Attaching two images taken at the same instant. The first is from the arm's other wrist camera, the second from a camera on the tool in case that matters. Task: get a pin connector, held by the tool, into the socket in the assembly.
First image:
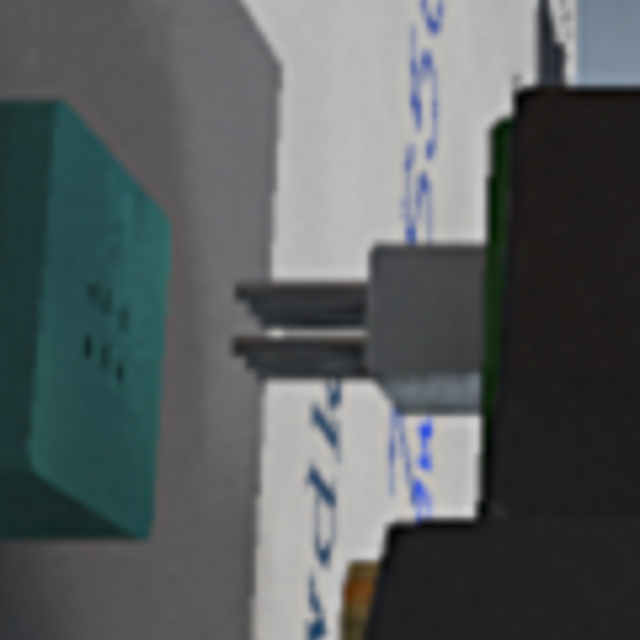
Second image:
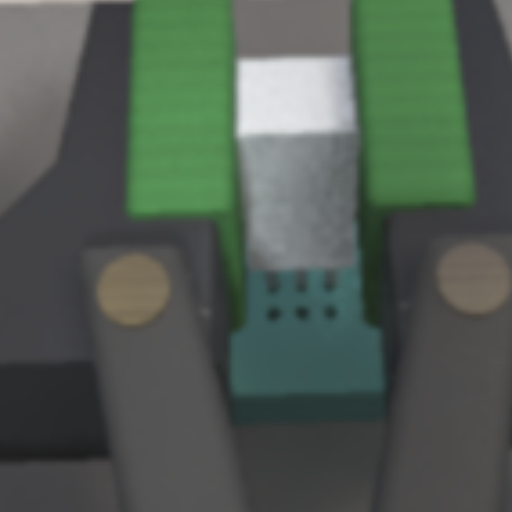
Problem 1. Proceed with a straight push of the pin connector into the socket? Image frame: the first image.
Yes. It's lined up and straight, so slide it straight in.
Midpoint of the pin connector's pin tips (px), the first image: (248, 332)
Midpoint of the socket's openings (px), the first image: (107, 332)
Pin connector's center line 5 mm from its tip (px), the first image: (355, 332)
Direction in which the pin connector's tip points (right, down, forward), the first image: [-1.00, 0.01, 0.03]
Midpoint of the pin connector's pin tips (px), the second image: (301, 267)
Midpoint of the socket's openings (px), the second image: (302, 298)
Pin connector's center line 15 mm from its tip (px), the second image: (298, 186)
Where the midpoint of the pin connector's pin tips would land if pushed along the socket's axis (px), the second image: (302, 299)
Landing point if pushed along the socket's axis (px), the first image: (107, 333)
